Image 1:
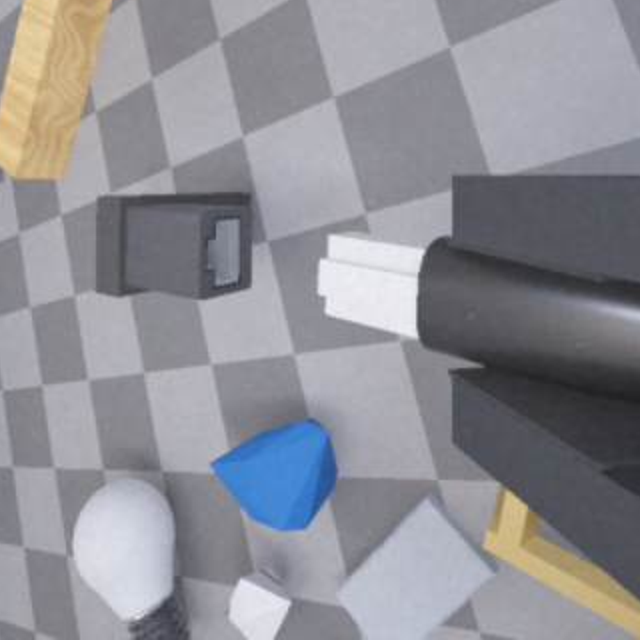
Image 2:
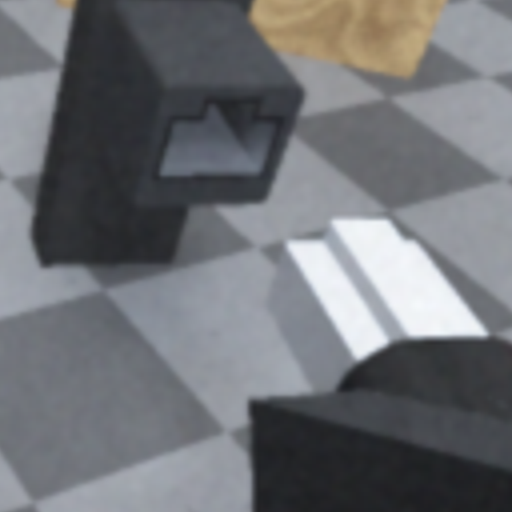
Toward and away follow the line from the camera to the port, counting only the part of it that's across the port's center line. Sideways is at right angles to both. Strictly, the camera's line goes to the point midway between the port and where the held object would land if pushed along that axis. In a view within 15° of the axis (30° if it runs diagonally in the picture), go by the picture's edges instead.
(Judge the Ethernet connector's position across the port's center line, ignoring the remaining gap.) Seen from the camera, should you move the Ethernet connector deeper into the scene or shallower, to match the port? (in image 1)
Deeper
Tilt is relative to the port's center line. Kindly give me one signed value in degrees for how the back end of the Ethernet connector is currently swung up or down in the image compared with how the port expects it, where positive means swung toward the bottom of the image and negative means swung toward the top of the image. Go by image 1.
+3.5°
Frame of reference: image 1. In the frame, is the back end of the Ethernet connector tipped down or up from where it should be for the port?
down
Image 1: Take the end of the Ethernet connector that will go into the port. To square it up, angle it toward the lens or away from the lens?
Toward the lens
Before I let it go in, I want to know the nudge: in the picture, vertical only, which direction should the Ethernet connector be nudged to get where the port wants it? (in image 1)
Up
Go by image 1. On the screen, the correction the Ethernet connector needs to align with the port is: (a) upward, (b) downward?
(a) upward
